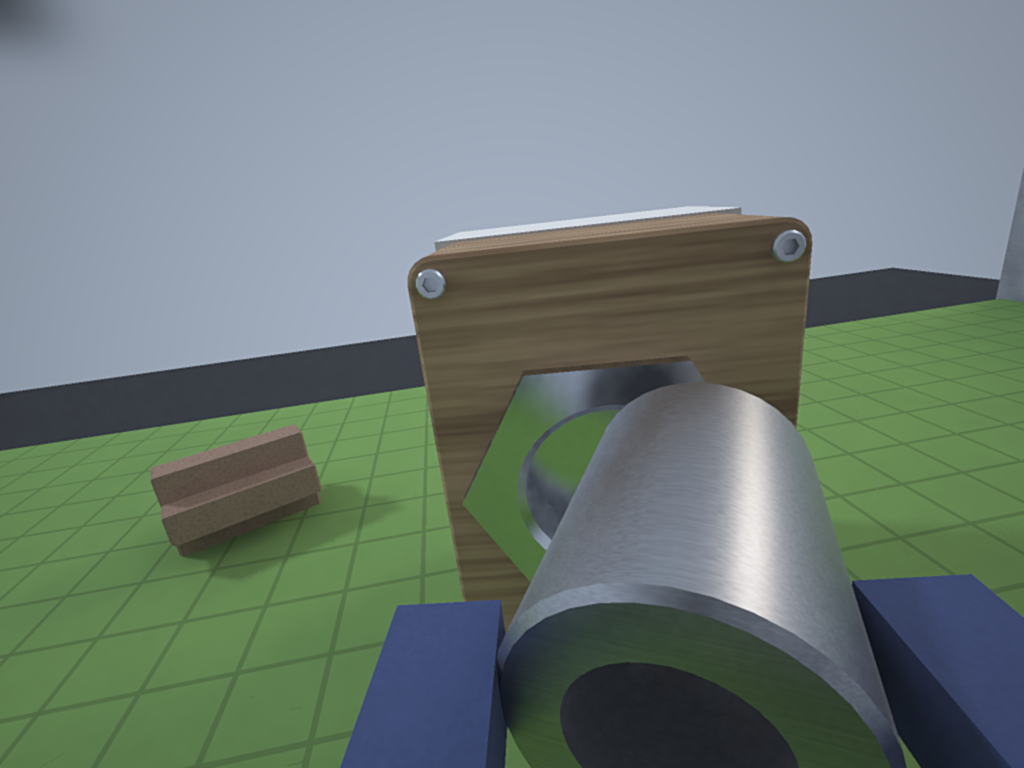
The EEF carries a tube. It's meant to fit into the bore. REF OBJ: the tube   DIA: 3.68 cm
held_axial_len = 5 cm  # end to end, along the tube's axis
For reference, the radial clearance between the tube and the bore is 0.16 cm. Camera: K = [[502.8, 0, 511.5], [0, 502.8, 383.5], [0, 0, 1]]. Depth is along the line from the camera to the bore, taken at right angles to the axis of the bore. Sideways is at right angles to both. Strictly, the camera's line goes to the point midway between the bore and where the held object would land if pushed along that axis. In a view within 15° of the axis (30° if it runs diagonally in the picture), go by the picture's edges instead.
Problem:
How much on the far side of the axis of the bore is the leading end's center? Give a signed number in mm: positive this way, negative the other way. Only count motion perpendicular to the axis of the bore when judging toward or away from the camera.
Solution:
-10.2

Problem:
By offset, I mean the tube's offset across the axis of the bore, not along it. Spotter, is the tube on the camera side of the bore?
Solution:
Yes

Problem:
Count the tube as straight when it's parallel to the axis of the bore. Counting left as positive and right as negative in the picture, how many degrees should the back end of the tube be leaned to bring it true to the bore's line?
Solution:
-18.2°

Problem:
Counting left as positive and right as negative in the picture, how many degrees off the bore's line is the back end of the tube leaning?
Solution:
18.2°

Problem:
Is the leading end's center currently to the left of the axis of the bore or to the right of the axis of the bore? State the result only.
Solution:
right
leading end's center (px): (697, 478)
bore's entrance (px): (612, 493)
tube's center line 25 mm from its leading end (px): (688, 571)
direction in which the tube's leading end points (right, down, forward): [0.37, -0.35, 0.86]
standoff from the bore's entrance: 20.3 mm
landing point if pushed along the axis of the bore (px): (669, 430)
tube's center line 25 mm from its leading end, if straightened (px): (754, 574)
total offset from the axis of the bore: 19.7 mm
